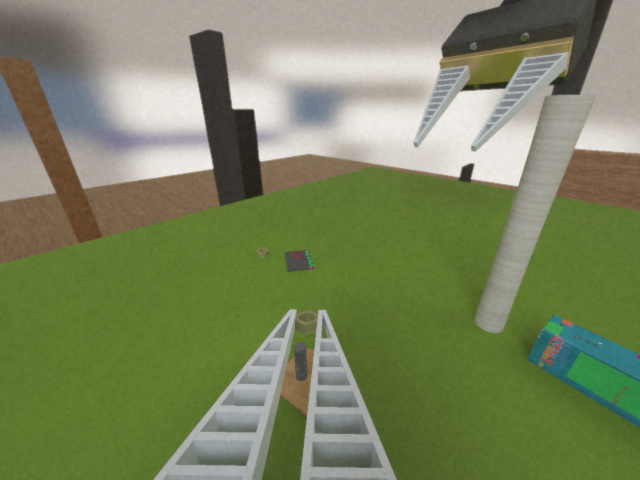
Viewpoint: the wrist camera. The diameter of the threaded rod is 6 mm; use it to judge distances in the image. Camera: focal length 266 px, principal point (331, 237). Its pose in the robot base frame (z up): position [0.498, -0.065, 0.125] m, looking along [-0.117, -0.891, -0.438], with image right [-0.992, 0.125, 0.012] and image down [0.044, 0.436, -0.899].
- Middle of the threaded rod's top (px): (299, 346)
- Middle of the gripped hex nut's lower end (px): (307, 327)
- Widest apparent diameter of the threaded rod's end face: 12 px
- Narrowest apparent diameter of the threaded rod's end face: 10 px
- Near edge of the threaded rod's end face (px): (300, 351)
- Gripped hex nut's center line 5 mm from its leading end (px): (307, 317)
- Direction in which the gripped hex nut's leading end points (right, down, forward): [-0.01, 0.96, 0.29]
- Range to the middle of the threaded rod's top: 13.6 cm
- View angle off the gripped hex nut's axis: 55°
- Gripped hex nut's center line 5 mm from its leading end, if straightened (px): (307, 318)
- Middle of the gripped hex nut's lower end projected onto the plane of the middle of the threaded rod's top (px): (308, 352)
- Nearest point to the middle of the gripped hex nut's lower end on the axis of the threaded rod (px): (298, 322)
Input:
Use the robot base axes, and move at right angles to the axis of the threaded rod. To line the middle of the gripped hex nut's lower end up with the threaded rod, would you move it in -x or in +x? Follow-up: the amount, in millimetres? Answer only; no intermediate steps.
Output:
+x, 3.7 mm
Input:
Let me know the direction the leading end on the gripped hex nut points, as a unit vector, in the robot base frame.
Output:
[0.02, 0.16, -0.99]
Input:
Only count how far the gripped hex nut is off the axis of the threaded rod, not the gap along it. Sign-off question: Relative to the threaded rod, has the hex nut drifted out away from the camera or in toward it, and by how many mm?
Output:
In toward the camera, 3.5 mm
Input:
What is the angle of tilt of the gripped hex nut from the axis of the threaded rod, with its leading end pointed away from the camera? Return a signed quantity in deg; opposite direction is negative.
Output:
-9
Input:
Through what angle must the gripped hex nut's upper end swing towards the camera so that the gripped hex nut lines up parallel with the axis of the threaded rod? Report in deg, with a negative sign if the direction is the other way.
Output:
+9
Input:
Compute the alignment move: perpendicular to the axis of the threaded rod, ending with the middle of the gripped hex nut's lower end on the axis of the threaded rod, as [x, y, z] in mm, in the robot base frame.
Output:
[3.7, -3.5, 0.0]
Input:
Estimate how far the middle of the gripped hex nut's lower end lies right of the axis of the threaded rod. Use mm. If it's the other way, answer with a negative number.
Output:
+3.7
